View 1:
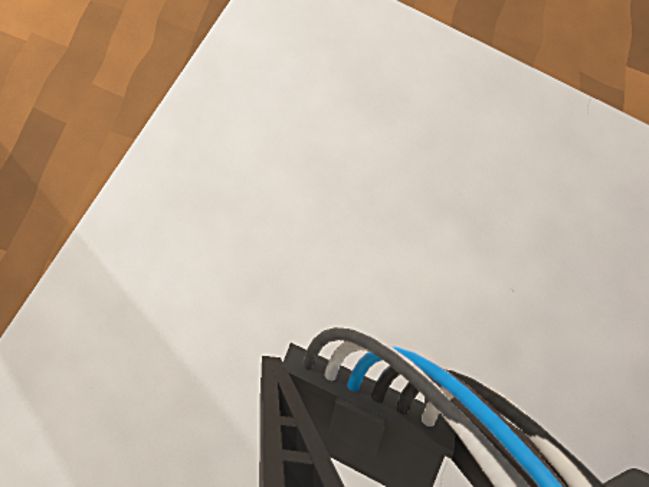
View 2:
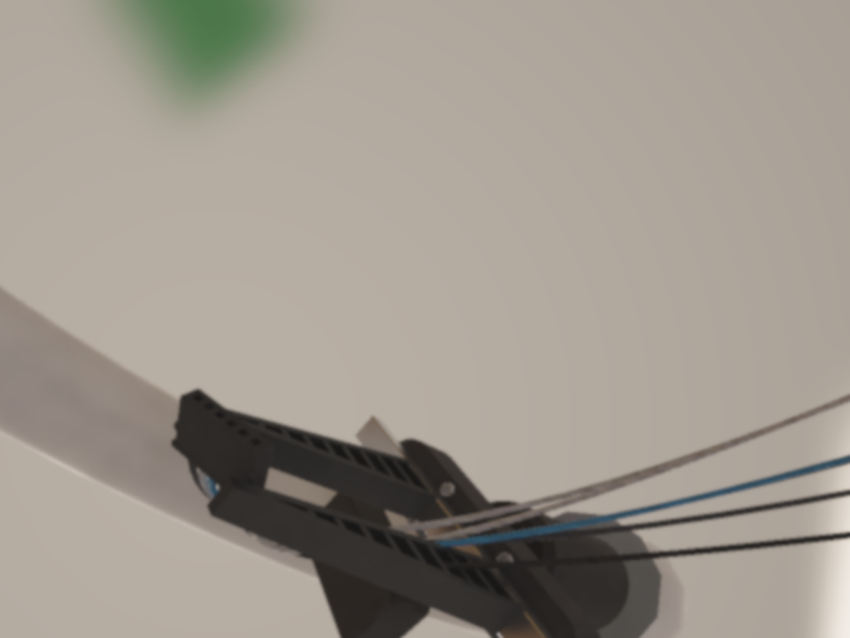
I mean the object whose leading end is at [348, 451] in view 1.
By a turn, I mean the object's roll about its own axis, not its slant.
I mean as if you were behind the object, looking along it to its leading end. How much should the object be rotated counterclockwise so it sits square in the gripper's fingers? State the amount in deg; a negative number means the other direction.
25
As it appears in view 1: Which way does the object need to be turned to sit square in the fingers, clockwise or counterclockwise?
Counterclockwise
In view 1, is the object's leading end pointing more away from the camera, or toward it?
Away
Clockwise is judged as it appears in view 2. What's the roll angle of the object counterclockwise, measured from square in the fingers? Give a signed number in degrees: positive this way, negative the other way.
25
